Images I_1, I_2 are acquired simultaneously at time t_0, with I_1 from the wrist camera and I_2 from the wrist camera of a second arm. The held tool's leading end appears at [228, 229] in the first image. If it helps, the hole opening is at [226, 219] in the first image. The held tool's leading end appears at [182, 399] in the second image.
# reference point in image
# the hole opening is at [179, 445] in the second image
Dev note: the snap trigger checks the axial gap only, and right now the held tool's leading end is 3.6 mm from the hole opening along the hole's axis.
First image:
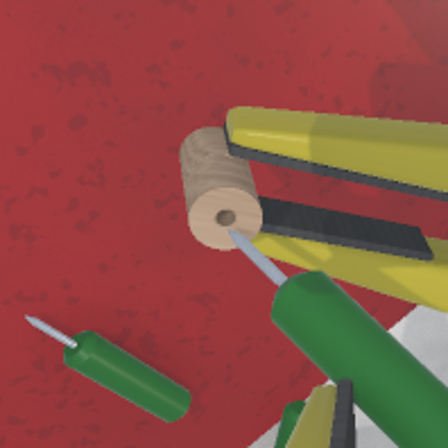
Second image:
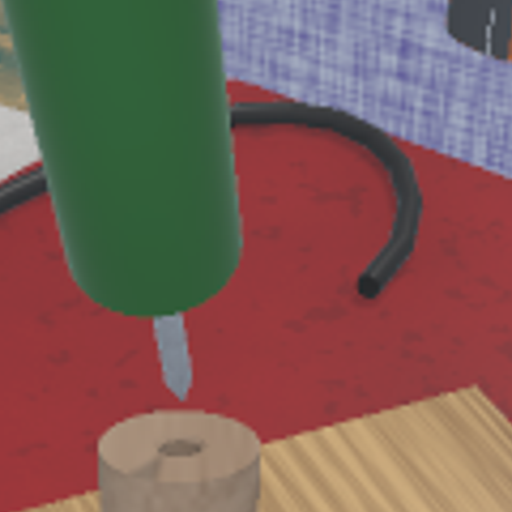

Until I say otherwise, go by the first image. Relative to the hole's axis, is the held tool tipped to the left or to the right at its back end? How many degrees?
right, 27°

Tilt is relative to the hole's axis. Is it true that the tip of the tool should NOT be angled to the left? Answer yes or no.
yes

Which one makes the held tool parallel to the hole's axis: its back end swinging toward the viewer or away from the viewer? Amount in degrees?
toward, 20°
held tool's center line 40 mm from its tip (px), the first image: [400, 395]
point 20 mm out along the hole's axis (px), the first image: [240, 286]
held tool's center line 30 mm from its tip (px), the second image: [130, 108]
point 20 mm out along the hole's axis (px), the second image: [180, 173]
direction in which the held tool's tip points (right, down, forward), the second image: [-0.01, 0.54, 0.84]
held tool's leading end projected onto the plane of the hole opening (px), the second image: [182, 444]
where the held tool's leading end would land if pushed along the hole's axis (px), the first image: [226, 218]

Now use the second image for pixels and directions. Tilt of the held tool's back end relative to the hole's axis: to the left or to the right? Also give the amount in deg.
left, 6°

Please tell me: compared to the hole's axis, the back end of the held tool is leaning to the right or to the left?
left
